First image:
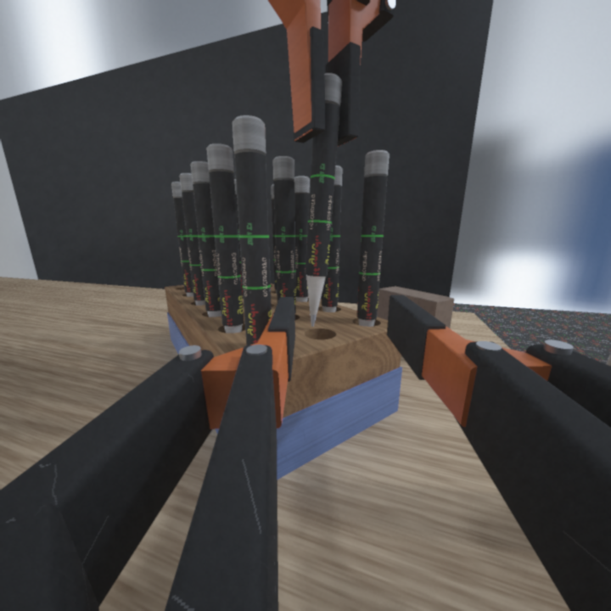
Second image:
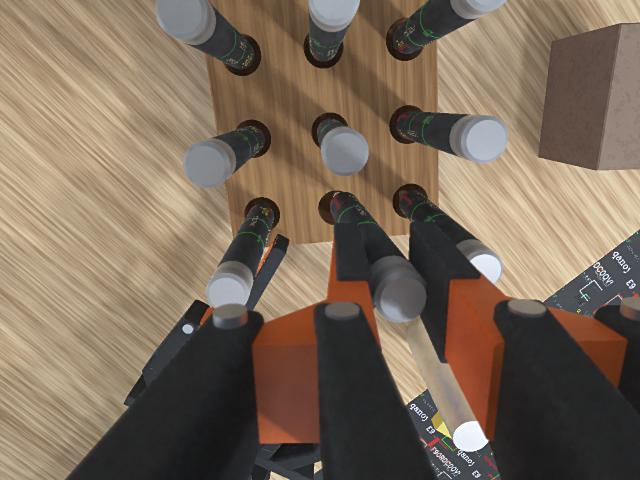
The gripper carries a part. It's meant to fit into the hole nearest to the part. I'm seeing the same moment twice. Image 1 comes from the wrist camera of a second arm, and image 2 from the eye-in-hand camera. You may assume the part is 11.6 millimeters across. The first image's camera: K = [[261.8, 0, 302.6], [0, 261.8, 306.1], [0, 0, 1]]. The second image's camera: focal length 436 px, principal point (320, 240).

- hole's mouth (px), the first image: (320, 333)
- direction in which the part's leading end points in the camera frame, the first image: [-0.06, 0.97, 0.23]
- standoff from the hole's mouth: 1.8 mm
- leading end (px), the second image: (335, 192)
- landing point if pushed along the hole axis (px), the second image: (335, 192)
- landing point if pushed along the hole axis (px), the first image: (312, 329)
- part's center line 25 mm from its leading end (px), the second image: (343, 204)
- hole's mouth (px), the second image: (336, 208)

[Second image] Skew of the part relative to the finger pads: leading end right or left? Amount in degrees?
6 deg left
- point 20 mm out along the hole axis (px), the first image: (320, 296)
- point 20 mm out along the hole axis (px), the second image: (338, 218)

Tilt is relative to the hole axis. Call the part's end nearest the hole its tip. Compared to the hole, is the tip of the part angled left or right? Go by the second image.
Left.
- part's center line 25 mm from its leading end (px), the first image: (315, 280)
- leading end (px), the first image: (312, 326)

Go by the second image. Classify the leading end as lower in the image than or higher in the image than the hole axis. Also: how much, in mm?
7.4 mm higher

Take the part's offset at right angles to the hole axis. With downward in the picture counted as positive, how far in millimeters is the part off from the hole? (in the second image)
-7.4 mm
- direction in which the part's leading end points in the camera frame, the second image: [-0.09, -0.29, 0.95]

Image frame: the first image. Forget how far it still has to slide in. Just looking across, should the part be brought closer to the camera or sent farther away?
closer

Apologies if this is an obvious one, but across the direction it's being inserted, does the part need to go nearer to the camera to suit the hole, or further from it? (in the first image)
nearer
